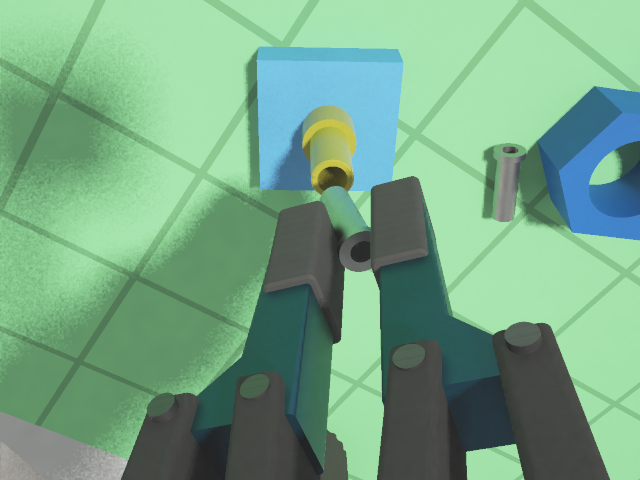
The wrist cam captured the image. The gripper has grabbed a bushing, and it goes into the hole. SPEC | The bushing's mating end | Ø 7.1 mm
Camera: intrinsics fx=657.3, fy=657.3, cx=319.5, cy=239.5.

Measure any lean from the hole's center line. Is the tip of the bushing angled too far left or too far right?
Too far left

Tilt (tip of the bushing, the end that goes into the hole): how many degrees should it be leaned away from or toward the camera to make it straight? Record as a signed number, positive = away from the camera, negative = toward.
-2°

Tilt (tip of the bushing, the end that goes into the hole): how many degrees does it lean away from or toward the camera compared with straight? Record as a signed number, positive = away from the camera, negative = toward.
2°
